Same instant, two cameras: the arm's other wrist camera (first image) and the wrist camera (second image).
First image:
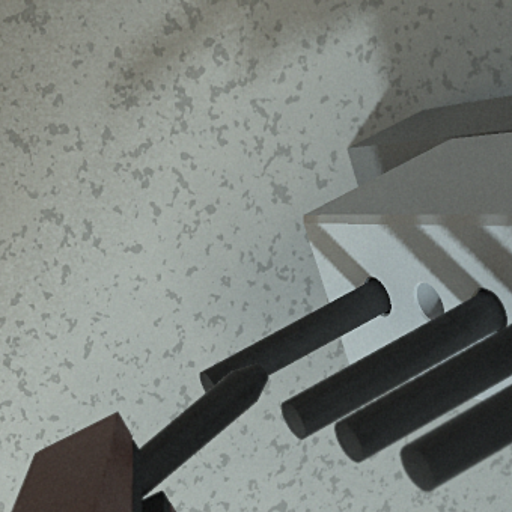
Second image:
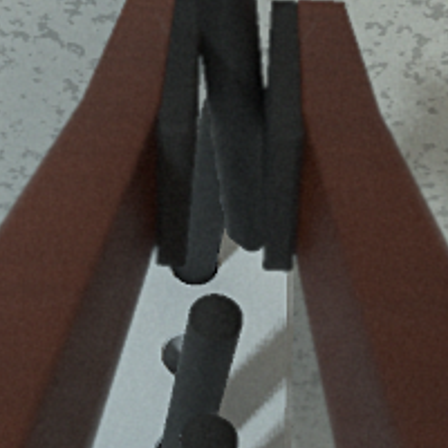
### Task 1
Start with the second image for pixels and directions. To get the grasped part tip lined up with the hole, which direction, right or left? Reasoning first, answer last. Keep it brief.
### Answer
Tip at (252, 241), hole at (188, 354)
Gap along the axis ≈ 28.7 mm
Pushed straight in, it lands at (218, 371)
Its miss has a component of 32.9 px right
Scale that way ≈ 8.18 px/mm
Offset = 32.9 / 8.18 = 4.0 mm
Final answer: Left
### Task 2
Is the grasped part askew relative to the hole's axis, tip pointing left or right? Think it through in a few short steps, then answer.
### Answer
Tip at (252, 241)
30 mm back along its center line: (231, 55)
If it were straight, that would be at (300, 58)
The difference has a component of 67.8 px left
At about 11.05 px/mm, that's 67.8 / 11.05 = 6.1 mm
Its back end leans asin(6.1 / 30) = 12° that way, so its tip points right
Final answer: Right
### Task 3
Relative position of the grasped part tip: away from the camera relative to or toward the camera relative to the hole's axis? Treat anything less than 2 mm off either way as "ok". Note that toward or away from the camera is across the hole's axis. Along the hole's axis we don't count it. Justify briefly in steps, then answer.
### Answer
The second image: tip at (252, 241), hole at (188, 354)
The first image: tip at (262, 371), hole at (428, 303)
Let g be the gap along the axis, d the offset away from the second image's camera, and s the offset to the right in the second image
s ≈ 4.0 mm
In the second image it looks 13.1 mm out along the axis: 0.5 g + 0.87 d - 0.02 s = 13.1
In the first image it looks 23.2 mm out along the axis: 0.86 g + 0.43 d - 0.25 s = 23.2
Solving: g = 28.9 mm, d = -1.4 mm
Final answer: ok
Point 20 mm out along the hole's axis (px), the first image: (315, 365)
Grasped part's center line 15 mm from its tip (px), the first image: (180, 440)
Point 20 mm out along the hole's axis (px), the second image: (208, 266)
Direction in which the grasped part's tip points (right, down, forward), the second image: [0.05, 0.62, 0.78]
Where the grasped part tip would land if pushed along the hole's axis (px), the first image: (429, 280)
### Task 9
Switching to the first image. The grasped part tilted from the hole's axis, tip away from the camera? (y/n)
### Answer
No
